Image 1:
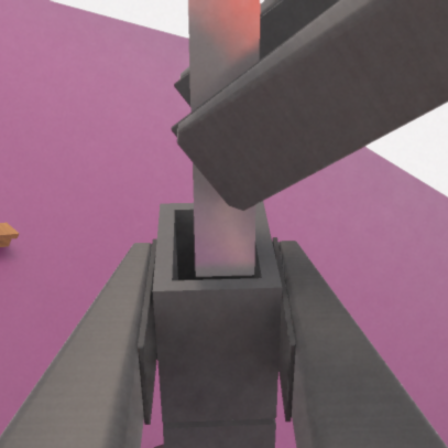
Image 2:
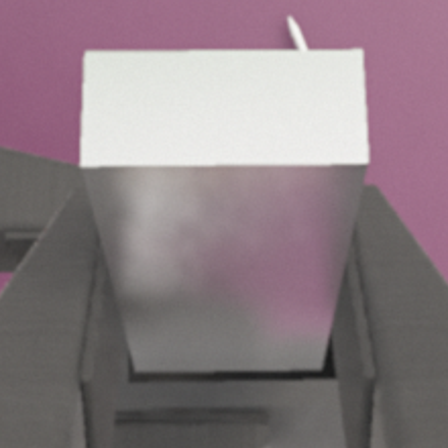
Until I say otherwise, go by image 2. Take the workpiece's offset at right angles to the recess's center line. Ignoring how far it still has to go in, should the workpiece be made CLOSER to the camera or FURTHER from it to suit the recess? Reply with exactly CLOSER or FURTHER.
FURTHER
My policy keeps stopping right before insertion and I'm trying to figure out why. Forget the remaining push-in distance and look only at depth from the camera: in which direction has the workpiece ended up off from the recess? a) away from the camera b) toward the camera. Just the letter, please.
b
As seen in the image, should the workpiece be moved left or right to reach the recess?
Right
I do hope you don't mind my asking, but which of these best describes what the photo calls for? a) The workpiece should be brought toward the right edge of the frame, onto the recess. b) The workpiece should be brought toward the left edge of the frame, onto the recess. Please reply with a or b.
a
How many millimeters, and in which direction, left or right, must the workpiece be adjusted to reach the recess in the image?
1.9 mm, right
